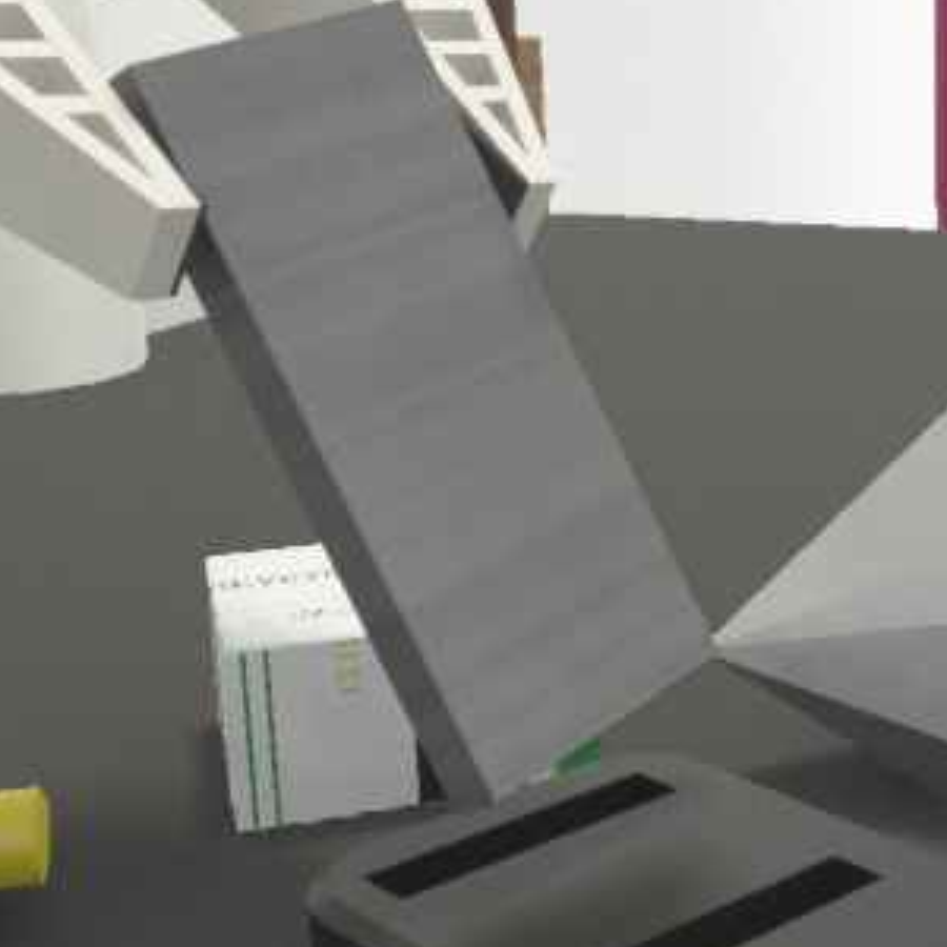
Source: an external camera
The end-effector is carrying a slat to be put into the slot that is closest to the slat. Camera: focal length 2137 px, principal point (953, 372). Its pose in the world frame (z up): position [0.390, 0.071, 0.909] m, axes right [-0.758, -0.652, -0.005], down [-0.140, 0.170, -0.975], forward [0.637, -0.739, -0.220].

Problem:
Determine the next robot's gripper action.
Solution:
Swing the slat's rear end 23° to the right and 13° nearer to the camera, pivoting on its leading end. Turn it 8° clockwise, as seen from its rear end. Move the slat 7.4 mm to the left and 1.1 mm nearer to the camera. Then slide it straight in.
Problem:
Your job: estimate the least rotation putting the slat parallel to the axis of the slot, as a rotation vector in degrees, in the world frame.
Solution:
[11, -24, 0]
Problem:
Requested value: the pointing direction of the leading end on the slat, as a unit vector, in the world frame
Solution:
[-0.40, -0.18, -0.90]
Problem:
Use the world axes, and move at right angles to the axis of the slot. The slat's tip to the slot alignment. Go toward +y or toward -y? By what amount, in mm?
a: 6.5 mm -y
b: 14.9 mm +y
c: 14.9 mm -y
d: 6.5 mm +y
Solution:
d
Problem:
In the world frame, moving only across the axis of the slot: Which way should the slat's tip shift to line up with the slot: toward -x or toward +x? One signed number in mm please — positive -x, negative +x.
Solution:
-3.7
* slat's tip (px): (595, 730)
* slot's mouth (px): (527, 831)
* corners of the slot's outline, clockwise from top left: (360, 877), (637, 771), (680, 790), (401, 900)
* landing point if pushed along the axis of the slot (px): (599, 821)
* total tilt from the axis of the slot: 26°
